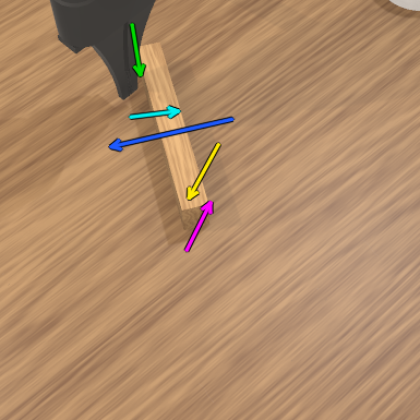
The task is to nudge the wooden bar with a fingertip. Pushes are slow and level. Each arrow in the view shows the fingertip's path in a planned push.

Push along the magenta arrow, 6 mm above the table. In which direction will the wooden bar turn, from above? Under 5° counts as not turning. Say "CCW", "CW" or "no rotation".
CCW
